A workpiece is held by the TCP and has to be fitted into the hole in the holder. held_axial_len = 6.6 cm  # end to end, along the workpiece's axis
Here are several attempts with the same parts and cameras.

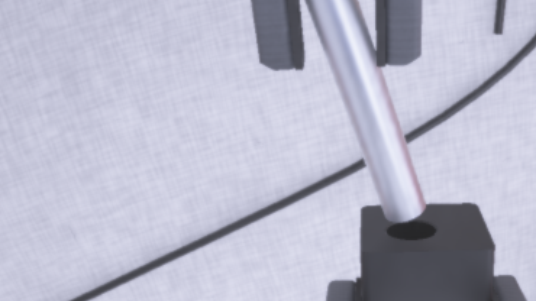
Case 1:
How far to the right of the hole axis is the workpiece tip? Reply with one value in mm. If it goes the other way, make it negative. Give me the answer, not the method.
-1.2
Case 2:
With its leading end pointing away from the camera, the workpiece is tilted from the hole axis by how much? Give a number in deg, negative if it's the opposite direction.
11.9
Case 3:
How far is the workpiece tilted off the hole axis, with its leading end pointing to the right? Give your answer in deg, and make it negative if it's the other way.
15.5
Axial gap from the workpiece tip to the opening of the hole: 5.2 mm

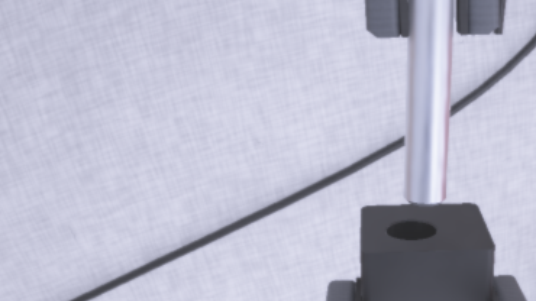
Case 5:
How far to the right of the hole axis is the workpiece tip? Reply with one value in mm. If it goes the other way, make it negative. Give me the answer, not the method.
3.2
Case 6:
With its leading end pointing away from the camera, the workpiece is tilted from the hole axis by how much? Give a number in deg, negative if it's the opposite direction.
-1.5
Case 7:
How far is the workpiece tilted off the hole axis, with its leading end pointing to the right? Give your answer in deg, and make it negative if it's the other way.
-2.1
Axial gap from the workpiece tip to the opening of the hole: 7.4 mm

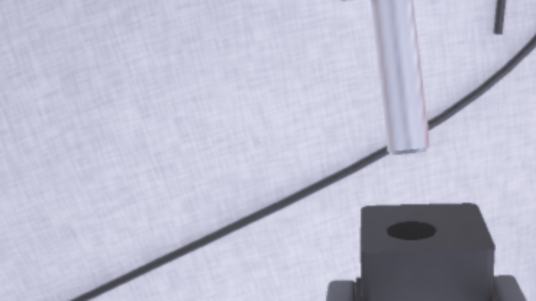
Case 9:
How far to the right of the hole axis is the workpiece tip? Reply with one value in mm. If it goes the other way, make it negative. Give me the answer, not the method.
-0.4
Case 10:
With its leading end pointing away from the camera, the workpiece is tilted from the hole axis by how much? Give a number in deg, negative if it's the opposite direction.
-14.8
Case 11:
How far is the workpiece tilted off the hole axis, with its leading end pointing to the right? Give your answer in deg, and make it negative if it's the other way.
5.7
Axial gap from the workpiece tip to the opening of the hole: 18.2 mm

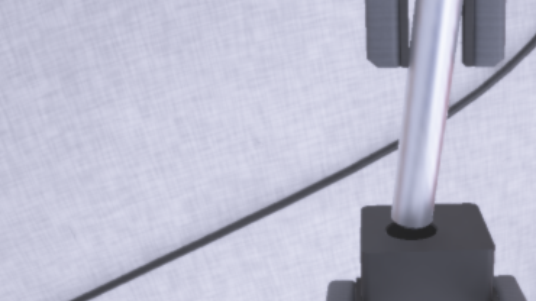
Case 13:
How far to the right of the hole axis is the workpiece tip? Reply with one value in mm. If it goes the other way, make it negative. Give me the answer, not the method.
-0.1
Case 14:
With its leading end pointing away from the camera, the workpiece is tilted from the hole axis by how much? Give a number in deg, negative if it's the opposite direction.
6.6
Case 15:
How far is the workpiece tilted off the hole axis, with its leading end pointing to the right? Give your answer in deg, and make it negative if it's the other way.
-6.8
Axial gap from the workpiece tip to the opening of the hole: 1.2 mm

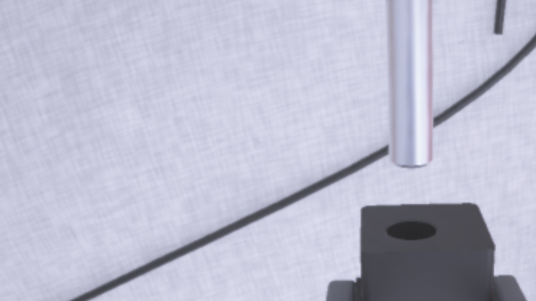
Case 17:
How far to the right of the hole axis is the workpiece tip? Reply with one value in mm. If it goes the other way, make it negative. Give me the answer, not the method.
0.0
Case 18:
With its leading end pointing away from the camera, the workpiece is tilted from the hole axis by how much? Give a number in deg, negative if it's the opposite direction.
0.0
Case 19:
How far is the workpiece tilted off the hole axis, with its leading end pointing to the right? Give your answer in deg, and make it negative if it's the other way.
0.0
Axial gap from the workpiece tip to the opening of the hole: 17.1 mm

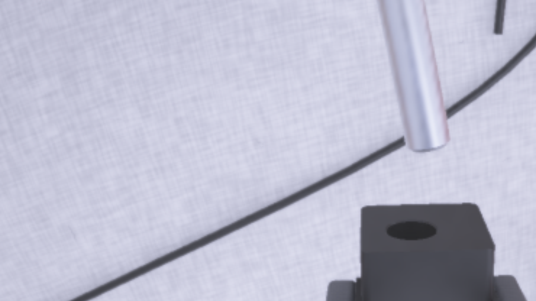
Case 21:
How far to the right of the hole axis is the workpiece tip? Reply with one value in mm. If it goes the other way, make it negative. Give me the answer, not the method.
4.2
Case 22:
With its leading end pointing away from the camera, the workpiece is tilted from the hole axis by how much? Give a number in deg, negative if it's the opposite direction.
-0.7
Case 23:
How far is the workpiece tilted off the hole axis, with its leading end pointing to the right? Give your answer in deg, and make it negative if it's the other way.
10.2
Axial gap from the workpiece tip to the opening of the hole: 21.9 mm

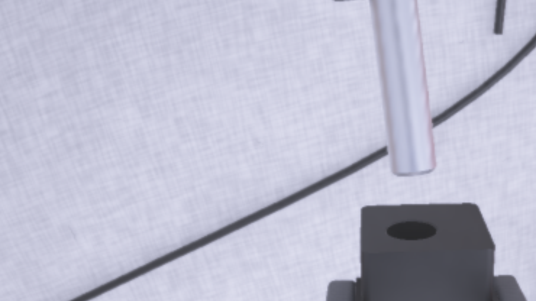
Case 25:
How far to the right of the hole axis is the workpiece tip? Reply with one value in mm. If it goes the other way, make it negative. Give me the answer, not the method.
0.7
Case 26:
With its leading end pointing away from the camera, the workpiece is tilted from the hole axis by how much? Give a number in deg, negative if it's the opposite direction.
-9.4
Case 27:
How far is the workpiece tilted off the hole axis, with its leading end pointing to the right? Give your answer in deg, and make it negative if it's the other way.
6.1
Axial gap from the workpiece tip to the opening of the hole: 18.0 mm

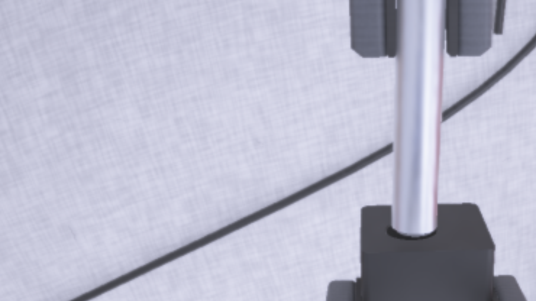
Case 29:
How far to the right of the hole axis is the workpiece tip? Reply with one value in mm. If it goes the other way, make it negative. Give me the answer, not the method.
0.6
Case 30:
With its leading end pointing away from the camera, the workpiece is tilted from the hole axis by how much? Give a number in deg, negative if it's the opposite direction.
-0.2
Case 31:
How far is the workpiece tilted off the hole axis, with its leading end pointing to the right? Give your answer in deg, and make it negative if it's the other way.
-2.1
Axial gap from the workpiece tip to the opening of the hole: 4.2 mm
